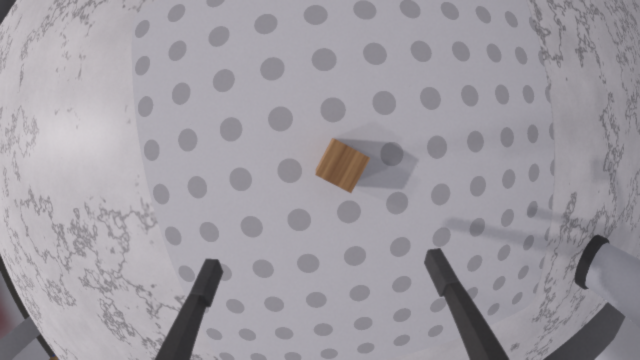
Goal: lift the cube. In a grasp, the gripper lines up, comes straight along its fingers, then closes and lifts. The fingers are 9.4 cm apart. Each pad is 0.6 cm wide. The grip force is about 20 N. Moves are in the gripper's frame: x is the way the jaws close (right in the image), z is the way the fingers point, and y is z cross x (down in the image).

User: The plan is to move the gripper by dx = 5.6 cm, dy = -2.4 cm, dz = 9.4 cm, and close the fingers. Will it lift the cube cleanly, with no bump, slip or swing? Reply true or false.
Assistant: false

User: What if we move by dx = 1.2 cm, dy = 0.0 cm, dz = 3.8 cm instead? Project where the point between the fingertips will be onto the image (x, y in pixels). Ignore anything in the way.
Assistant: (342, 216)

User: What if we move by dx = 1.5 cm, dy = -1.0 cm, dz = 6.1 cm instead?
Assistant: (344, 183)
